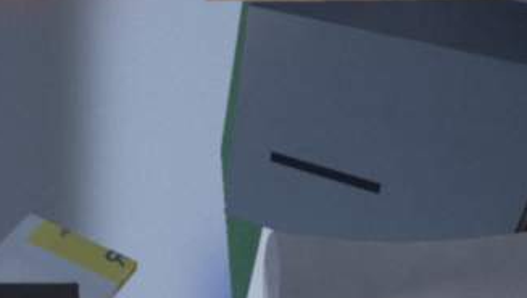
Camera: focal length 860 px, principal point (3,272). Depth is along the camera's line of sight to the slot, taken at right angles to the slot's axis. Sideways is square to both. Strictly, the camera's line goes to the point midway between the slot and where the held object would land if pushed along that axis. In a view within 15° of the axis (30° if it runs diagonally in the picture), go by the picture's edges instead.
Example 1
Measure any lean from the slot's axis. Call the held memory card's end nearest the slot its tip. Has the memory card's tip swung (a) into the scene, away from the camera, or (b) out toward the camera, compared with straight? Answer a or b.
b
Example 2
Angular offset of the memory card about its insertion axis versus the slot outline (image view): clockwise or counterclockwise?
clockwise
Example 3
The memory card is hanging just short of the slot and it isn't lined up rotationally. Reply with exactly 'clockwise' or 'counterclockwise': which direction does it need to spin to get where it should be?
counterclockwise
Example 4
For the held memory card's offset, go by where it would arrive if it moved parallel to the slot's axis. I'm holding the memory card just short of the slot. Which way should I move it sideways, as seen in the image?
Right.
